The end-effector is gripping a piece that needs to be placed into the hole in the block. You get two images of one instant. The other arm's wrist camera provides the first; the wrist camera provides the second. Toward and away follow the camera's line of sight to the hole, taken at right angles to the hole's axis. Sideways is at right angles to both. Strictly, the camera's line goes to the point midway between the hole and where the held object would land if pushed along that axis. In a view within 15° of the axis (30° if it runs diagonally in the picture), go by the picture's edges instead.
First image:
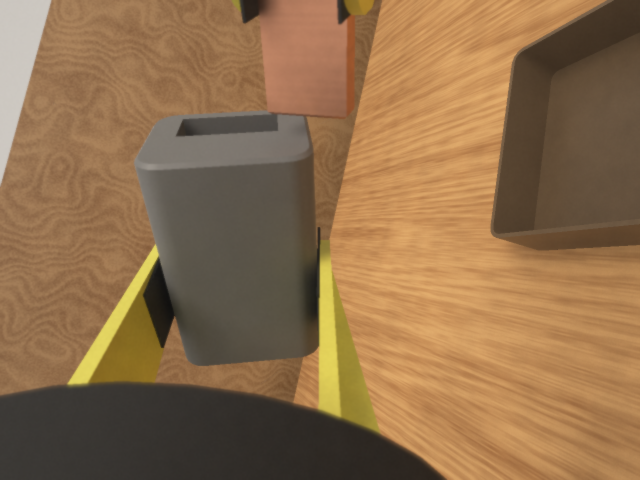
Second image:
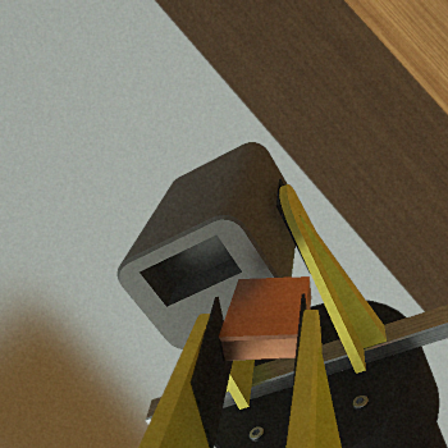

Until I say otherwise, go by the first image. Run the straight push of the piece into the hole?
No. Tilt the piece's tail end 2 degrees to the near side, pivoting on its tip. Roll it 24 degrees counterclockwise, as seen from its tail end. Move the piece 16.5 mm left and 10.2 mm to the far side. Then slide it straight in.
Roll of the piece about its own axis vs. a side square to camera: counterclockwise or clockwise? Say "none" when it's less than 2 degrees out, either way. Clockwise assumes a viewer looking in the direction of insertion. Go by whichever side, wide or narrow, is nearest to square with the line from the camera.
Clockwise
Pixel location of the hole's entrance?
(228,124)
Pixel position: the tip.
(311,113)
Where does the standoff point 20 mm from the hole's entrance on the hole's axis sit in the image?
(214,20)
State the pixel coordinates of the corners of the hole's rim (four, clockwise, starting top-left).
(182,119), (277,113), (278,130), (175,136)
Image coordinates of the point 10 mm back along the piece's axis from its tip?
(308,57)
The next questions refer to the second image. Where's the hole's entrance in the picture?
(190,272)
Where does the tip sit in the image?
(275,287)
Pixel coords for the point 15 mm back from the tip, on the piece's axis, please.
(267,323)
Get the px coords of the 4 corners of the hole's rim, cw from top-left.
(139,272), (216,234), (242,272), (166,306)
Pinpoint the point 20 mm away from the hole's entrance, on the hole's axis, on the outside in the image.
(169,321)
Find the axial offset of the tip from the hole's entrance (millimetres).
4.8
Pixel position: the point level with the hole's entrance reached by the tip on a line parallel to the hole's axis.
(277,276)
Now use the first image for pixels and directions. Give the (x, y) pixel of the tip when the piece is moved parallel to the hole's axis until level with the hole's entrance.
(311,137)
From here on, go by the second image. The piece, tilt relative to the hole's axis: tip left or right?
Right
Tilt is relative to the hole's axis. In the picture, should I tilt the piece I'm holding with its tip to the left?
Yes
